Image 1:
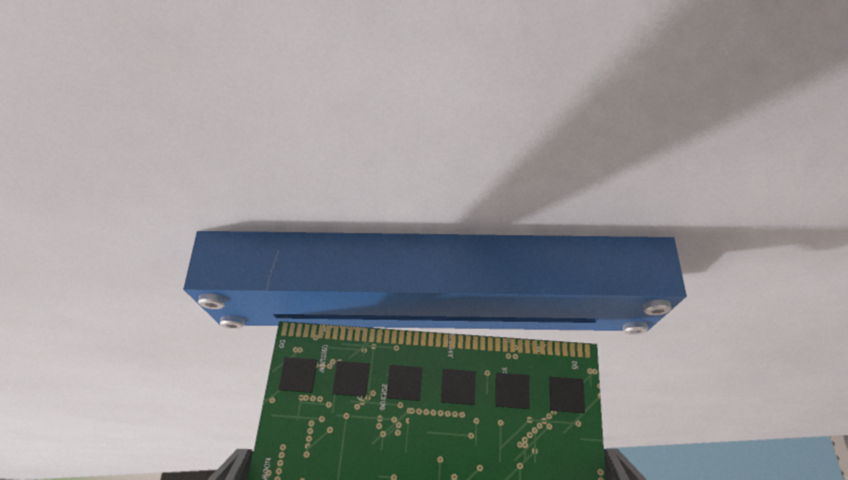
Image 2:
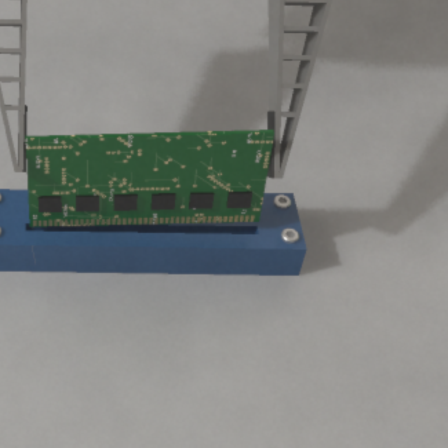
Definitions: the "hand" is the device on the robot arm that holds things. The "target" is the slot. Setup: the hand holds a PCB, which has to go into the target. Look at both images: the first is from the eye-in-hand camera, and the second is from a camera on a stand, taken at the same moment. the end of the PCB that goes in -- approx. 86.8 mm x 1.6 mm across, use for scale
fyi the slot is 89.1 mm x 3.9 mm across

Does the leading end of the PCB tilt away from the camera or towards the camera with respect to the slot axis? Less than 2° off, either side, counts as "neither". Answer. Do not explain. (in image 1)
neither

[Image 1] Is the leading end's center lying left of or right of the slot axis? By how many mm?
0 mm

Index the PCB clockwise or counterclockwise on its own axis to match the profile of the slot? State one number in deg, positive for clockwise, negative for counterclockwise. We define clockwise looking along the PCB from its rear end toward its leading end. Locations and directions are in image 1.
0.0

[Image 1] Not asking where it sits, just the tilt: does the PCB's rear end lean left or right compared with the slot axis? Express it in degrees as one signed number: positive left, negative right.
3.4
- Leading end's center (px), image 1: (436, 332)
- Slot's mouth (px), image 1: (435, 318)
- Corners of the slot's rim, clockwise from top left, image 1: (272, 313), (599, 318), (595, 323), (275, 318)
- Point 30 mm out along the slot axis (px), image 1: (434, 432)
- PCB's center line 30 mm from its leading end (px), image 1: (428, 449)
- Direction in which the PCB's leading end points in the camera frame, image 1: [0.07, -0.90, 0.44]
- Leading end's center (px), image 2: (143, 222)
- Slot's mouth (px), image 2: (141, 228)
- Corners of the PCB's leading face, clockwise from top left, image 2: (35, 223), (252, 218), (253, 222), (35, 226)
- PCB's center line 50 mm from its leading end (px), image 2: (149, 134)
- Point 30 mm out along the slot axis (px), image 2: (149, 176)
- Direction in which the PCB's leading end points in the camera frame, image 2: [0.06, 0.73, 0.68]
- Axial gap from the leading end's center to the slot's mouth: 4 mm
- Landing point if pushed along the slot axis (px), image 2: (142, 229)
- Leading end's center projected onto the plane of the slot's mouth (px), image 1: (436, 318)

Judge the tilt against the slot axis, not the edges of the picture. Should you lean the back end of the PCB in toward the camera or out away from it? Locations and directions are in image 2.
away

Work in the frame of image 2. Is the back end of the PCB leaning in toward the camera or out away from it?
toward
